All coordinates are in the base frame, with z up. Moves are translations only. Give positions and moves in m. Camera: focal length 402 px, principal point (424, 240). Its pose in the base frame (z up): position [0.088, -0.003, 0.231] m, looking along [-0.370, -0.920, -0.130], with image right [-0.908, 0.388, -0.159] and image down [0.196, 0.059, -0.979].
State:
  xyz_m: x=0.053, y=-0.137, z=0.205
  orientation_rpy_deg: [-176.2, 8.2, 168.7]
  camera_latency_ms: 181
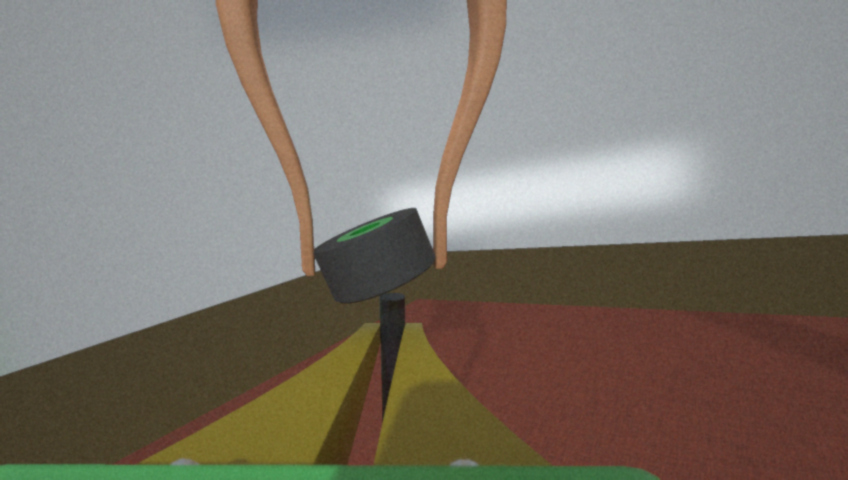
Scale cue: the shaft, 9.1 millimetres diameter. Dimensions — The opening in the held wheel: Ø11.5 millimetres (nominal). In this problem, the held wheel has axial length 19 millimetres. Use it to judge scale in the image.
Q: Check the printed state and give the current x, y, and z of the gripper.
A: x=0.053, y=-0.137, z=0.205
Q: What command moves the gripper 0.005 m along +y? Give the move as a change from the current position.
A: x=0.000, y=0.005, z=0.000
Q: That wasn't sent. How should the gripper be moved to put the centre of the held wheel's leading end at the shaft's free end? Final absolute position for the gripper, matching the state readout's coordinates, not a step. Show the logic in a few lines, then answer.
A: Now at x=0.053, y=-0.137, z=0.205
Move by x=-0.001, y=0.001, z=-0.007
x: 0.053 - 0.001 = 0.052
y: -0.137 + 0.001 = -0.136
z: 0.205 - 0.007 = 0.198
Answer: x=0.052, y=-0.136, z=0.198
